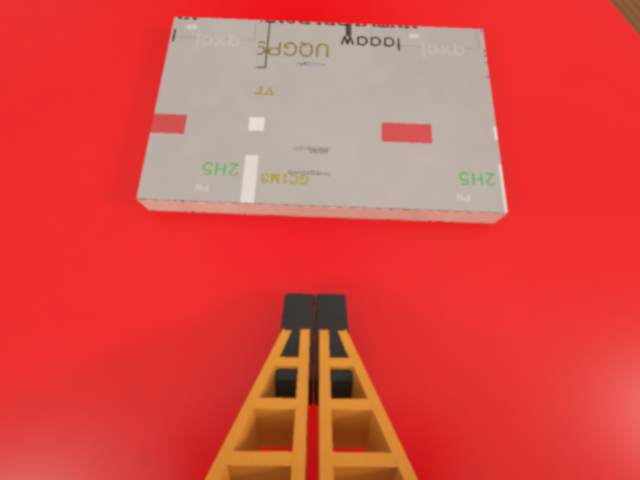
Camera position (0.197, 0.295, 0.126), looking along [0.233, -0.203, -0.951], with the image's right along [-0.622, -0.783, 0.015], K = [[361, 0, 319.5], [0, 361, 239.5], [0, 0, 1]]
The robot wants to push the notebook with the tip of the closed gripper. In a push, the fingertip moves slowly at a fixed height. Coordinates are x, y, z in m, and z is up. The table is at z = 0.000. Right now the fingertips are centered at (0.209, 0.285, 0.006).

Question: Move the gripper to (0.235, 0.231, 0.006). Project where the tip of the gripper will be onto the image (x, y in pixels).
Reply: (385, 161)

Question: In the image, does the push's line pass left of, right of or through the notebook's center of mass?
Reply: Right of it

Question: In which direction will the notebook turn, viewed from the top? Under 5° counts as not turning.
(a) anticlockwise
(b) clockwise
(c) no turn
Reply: a
